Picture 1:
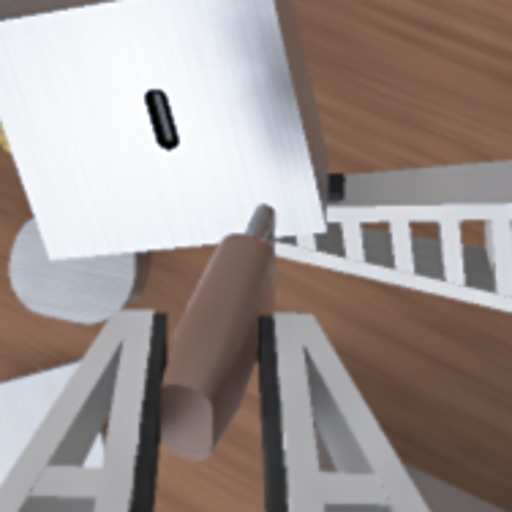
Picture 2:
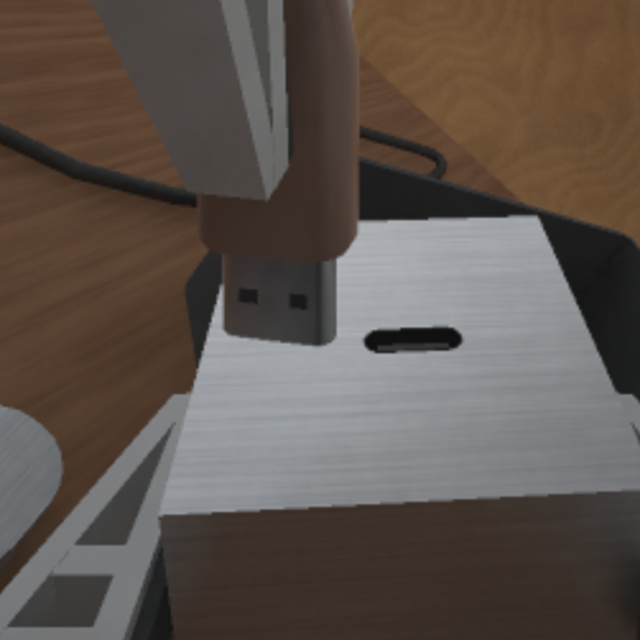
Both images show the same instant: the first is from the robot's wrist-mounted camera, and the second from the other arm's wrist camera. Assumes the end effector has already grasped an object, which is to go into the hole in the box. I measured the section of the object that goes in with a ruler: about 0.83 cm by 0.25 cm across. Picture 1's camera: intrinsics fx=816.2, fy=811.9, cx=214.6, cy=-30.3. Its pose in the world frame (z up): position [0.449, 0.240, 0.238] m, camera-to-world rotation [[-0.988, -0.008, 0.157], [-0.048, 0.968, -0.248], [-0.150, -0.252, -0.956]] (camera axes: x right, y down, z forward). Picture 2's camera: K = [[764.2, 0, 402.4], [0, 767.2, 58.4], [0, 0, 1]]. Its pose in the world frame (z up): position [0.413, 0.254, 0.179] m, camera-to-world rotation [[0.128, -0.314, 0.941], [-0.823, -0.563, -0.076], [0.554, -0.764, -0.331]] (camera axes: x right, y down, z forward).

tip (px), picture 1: (265, 233)
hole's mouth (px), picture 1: (161, 119)
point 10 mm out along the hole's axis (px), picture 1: (143, 164)
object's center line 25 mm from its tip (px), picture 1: (190, 411)
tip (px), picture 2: (279, 334)
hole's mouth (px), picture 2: (413, 339)
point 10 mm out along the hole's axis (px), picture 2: (413, 243)
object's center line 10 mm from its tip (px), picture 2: (278, 199)
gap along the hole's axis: 10.4 mm
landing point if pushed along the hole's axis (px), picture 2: (286, 449)
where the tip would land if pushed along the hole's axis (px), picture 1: (272, 180)

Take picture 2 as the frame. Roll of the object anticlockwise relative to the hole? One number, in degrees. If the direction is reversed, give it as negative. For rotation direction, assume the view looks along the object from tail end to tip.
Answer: -14.4

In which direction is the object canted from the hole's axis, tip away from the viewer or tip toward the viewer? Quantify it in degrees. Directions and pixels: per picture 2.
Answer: toward, 9.4 deg

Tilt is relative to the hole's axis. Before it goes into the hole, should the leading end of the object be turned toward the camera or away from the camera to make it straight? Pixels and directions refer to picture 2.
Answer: away

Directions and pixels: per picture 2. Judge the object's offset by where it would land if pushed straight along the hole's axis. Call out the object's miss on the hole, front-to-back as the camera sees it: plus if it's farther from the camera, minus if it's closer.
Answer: -11.7 mm

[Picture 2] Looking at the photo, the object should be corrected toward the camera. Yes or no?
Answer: No

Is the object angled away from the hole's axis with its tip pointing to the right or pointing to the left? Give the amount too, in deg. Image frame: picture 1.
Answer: right, 9.1 deg

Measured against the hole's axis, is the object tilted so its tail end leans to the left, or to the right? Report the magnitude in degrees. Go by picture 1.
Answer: left, 9.1 deg
